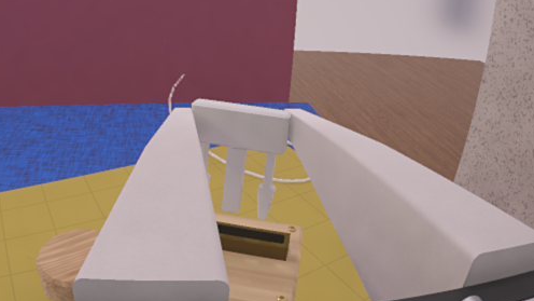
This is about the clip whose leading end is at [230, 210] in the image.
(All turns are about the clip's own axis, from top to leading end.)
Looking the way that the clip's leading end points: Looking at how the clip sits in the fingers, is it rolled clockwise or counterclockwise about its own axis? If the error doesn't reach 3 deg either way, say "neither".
Clockwise
